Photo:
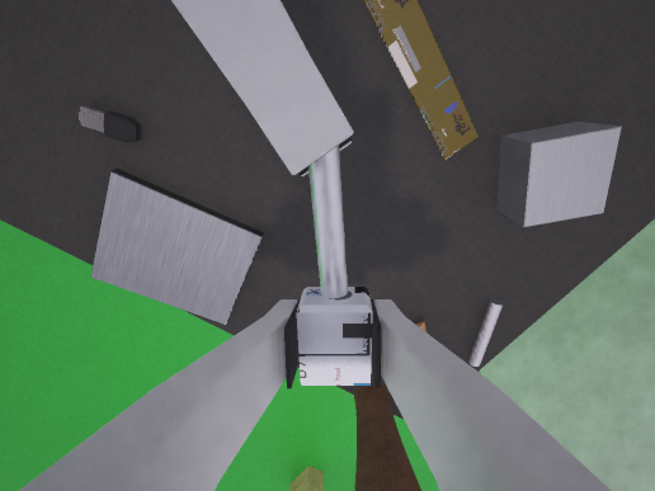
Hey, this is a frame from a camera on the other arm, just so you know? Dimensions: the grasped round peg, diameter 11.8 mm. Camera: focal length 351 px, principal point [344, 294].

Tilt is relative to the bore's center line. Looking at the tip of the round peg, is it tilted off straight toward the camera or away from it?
Away

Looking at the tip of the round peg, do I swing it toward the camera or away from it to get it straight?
Toward

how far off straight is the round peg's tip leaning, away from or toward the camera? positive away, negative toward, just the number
+6°

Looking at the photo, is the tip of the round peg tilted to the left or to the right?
To the right.

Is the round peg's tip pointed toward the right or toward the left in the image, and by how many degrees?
Toward the right, 3°

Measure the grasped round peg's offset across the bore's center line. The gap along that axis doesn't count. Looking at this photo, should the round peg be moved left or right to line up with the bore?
It should be moved right.

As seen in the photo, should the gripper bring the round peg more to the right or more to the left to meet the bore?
It should bring it more to the right.
